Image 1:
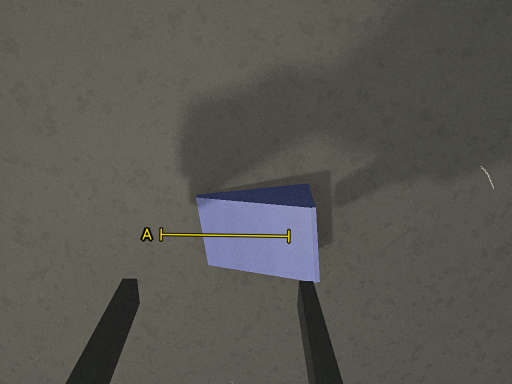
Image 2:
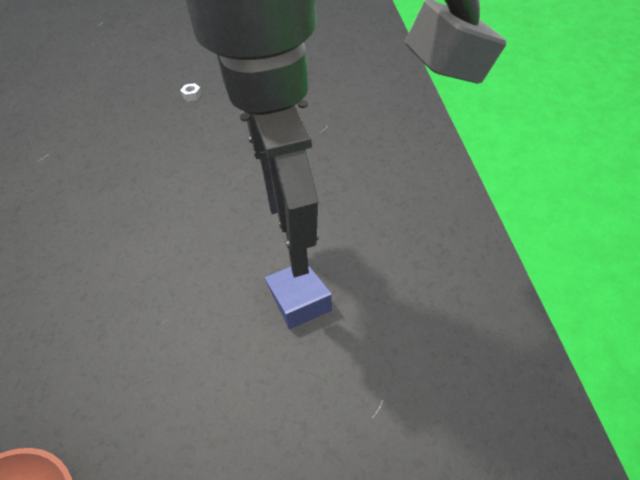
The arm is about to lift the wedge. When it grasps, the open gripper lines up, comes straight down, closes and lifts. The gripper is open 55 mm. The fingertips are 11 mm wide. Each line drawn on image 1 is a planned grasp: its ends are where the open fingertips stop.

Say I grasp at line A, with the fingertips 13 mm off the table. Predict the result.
A finger hits the wedge on the way in.

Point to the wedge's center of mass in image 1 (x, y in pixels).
[271, 231]
